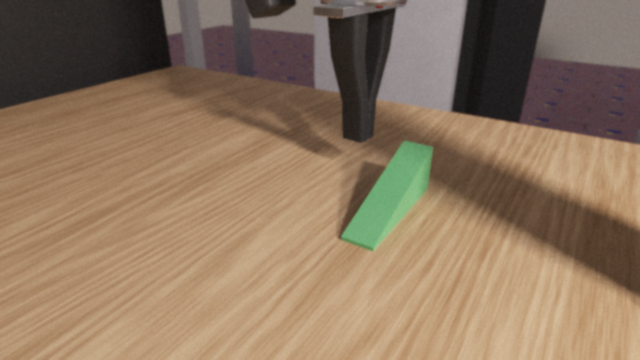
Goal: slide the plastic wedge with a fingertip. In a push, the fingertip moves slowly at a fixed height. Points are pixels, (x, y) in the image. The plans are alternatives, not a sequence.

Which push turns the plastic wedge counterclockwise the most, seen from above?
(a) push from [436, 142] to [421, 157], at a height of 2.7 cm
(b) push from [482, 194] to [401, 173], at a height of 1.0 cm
(b)

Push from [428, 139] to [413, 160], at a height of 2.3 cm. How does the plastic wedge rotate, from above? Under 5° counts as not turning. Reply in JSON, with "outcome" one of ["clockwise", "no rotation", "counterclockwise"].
{"outcome": "no rotation"}

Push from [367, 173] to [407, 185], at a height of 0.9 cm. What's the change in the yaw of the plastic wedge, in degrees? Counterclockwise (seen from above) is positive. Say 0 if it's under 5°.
-22

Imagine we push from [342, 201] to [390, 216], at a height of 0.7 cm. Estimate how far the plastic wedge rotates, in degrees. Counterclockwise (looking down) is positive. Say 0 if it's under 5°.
34

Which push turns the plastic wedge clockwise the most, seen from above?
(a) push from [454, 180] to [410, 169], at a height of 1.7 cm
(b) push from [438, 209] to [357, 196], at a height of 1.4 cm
(b)

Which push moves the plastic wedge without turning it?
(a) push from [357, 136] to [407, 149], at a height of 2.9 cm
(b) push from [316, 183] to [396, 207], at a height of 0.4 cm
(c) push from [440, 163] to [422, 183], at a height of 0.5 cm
(c)

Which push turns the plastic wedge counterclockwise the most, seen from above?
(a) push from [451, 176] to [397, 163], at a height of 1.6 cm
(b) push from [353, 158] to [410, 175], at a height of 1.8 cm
(a)
